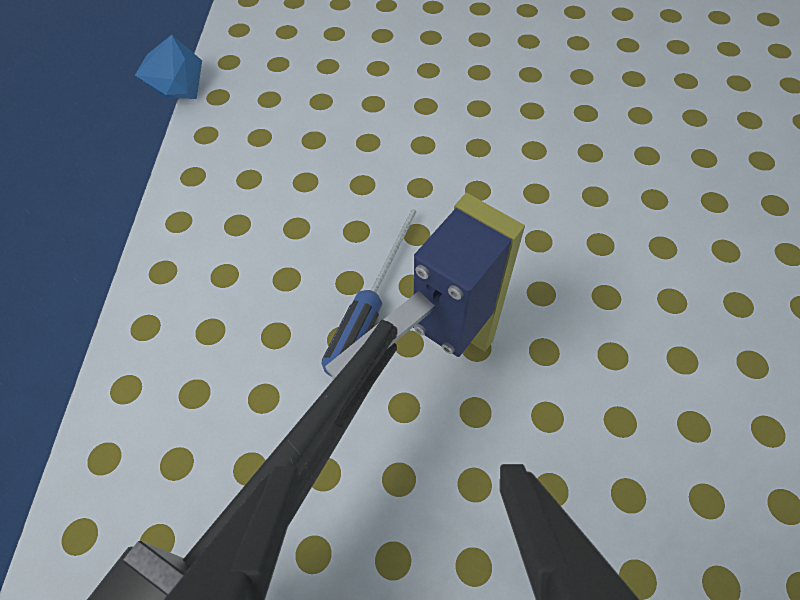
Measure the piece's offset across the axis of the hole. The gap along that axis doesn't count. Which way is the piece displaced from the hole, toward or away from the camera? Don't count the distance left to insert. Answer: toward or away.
away

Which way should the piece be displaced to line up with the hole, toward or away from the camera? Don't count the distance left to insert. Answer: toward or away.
toward

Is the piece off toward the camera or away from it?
away

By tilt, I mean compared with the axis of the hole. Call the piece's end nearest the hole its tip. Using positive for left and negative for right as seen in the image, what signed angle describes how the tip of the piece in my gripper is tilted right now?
-10°

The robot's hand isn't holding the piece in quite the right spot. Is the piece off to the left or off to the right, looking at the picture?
It's off to the left.

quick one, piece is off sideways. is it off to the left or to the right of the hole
to the left

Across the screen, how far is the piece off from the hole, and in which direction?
1.2 mm to the left
